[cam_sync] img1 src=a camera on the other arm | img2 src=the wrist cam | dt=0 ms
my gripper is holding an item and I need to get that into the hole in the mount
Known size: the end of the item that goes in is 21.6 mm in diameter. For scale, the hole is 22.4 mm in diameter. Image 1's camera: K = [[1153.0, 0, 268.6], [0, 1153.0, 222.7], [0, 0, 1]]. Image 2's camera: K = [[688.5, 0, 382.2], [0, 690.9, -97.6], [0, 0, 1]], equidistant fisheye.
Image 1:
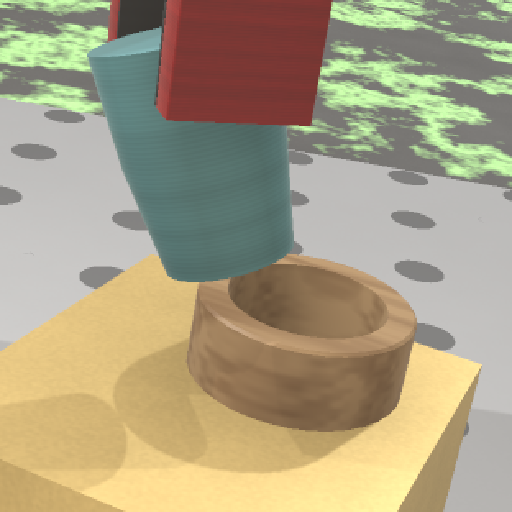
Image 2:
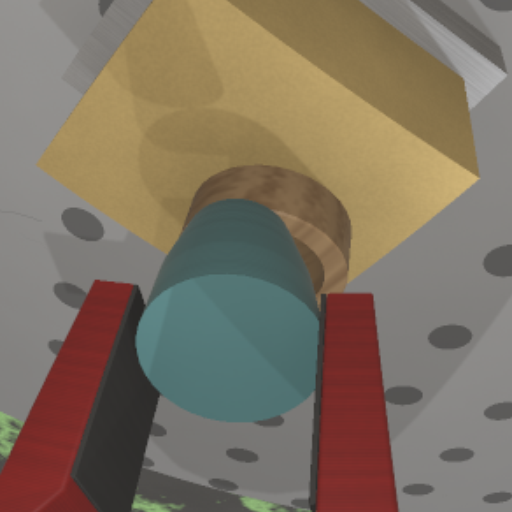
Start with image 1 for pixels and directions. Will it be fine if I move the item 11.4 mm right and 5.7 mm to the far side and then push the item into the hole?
Not yet. Swing the item's back end 22° right and 3° to the near side, pivoting on its leading end. Then make that move, and guide it straight in.
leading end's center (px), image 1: (229, 256)
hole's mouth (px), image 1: (308, 299)
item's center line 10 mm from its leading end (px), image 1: (212, 184)
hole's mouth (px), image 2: (260, 269)
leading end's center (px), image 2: (238, 247)
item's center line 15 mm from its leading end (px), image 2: (235, 294)
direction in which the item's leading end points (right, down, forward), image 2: [-0.16, 0.03, 0.99]
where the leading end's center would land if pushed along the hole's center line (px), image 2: (245, 218)
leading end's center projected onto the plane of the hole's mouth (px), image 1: (222, 302)
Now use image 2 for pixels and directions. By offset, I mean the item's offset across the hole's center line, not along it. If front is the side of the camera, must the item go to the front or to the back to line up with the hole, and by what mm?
To the back, 11.9 mm.
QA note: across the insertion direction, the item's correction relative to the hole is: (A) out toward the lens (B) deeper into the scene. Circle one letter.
B
